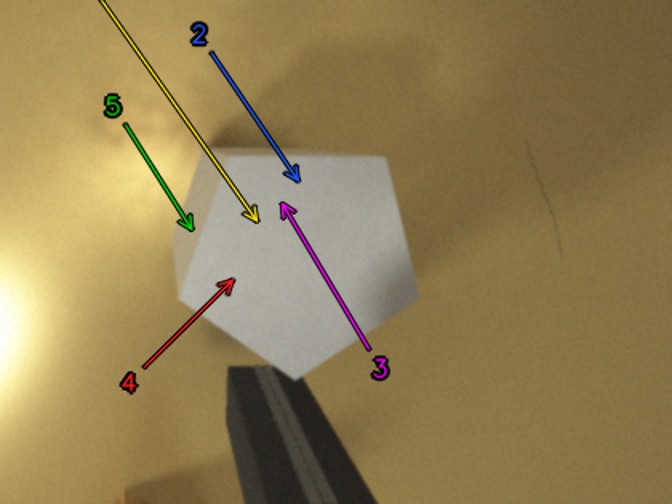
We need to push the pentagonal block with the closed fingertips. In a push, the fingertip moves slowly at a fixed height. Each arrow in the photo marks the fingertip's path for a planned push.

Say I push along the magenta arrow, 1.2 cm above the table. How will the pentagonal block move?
It slides, and turns counterclockwise by about 35° (seen from above).
